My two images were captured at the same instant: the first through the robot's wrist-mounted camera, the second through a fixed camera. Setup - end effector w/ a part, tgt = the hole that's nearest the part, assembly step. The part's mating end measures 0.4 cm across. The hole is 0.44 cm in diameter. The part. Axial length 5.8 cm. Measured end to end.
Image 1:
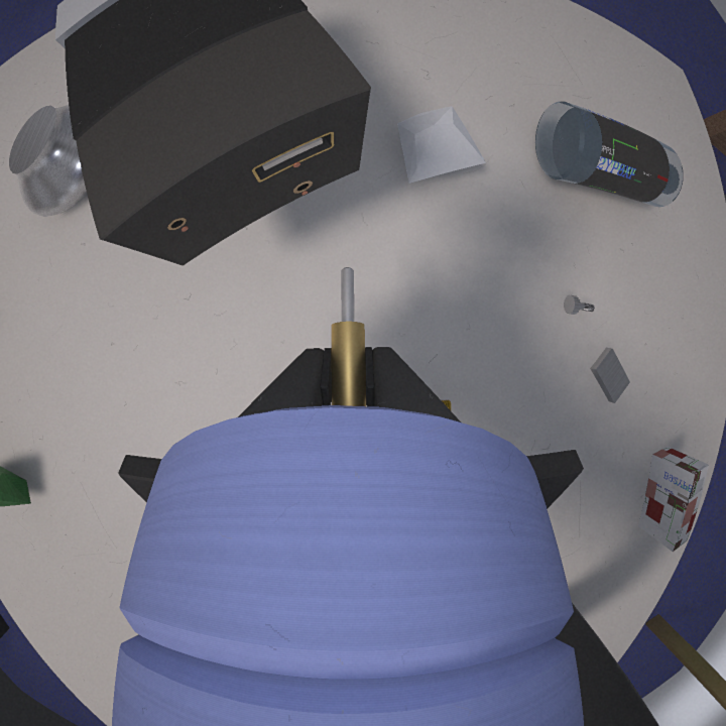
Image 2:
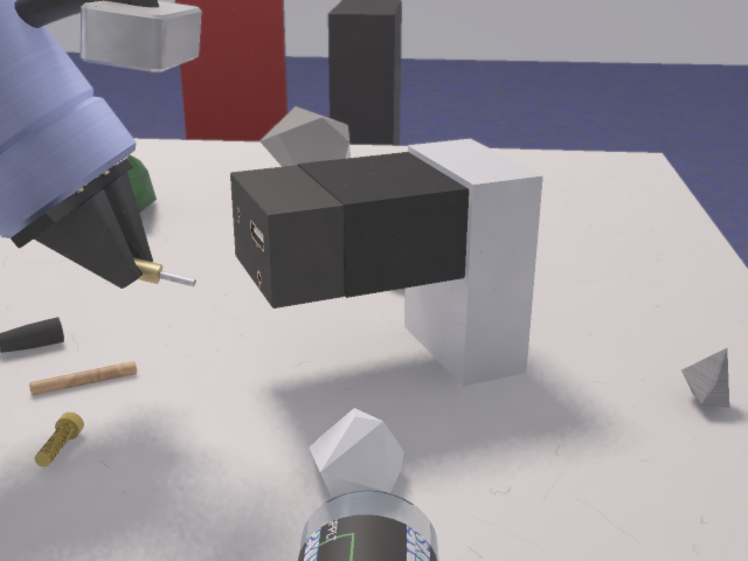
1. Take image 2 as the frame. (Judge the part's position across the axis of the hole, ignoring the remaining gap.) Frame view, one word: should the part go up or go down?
down

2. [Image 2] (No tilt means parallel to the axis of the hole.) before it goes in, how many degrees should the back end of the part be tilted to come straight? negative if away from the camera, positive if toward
+20°

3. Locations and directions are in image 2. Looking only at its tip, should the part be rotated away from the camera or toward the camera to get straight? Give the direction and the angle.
Away from the camera, 20°

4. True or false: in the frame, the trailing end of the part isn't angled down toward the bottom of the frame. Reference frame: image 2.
True

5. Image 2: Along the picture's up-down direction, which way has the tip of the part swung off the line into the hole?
Downward

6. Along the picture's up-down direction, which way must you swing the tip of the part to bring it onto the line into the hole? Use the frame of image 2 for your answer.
Upward

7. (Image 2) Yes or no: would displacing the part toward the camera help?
No

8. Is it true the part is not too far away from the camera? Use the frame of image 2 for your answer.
Yes
